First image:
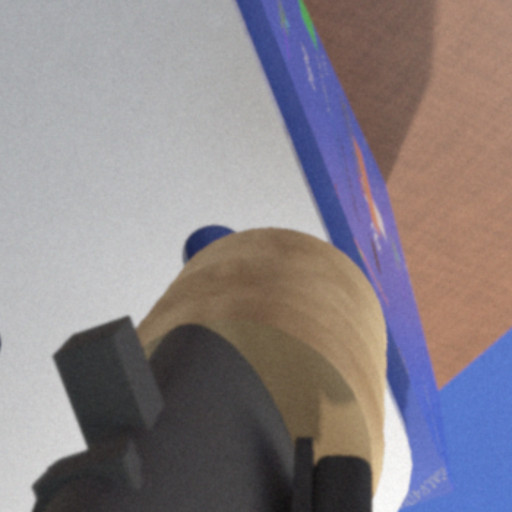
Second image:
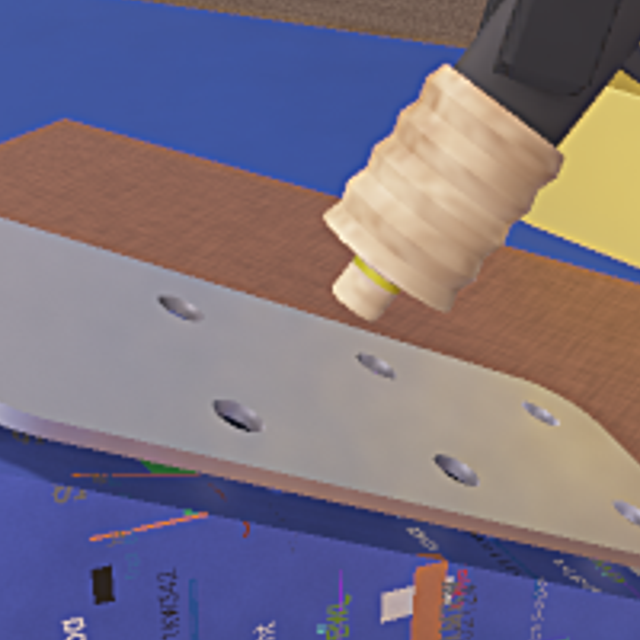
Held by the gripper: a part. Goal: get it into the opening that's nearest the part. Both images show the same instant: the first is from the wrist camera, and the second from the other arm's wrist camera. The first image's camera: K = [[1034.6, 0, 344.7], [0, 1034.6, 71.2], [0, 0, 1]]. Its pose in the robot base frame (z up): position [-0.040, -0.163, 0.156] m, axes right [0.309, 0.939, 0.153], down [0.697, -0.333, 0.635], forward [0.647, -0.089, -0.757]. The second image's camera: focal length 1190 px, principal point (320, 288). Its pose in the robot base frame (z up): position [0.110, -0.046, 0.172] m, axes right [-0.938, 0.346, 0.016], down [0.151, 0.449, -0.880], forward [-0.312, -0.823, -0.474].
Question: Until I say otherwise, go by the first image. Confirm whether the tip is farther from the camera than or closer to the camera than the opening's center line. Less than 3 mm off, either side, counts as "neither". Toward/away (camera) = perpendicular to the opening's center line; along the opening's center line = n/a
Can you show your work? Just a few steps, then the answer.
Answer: The first image: tip at (280, 316), opening at (215, 256)
The second image: tip at (353, 305), opening at (239, 415)
Let g be the gap along the axis, d the offset away from the first image's camera, and s the offset to the right in the first image
s ≈ 9.3 mm
In the first image it looks 4.3 mm out along the axis: 0.43 g + 0.9 d - 0.07 s = 4.3
In the second image it looks 22.3 mm out along the axis: 0.92 g + 0.02 d - 0.4 s = 22.3
Solving: g = 28.5 mm, d = -8.1 mm
Answer: Closer
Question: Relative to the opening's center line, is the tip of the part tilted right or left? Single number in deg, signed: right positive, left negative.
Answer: 4
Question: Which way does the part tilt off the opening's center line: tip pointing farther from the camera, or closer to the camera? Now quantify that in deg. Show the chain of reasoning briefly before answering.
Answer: If it were straight, the part would be seen about 28° from end-on
It's seen about 18° from end-on
Its rear end leans 28 - 18 = 10° closer to the camera, so its tip points farther from the camera
Answer: 10° farther
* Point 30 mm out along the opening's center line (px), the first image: (181, 370)
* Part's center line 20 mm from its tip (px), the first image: (256, 382)
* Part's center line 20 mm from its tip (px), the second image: (436, 198)
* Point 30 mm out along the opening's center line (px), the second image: (320, 257)
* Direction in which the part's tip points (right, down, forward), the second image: [-0.60, 0.78, 0.20]
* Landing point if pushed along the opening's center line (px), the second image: (271, 460)
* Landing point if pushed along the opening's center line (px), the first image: (293, 217)
